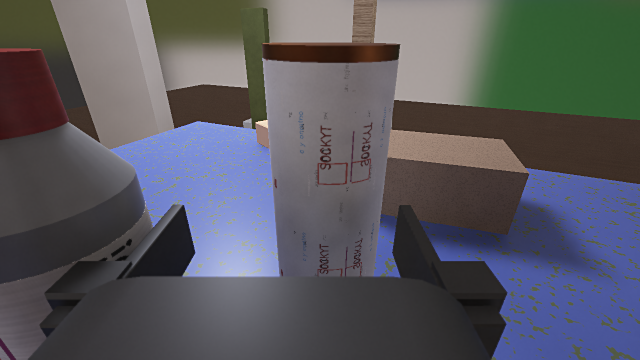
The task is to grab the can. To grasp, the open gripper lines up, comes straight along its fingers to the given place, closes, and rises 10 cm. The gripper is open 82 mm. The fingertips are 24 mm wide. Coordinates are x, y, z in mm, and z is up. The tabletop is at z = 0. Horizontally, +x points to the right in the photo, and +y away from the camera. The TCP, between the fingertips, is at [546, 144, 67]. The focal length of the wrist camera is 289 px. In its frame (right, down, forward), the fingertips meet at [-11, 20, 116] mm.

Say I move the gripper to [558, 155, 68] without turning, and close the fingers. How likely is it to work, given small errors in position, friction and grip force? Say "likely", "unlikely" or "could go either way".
unlikely
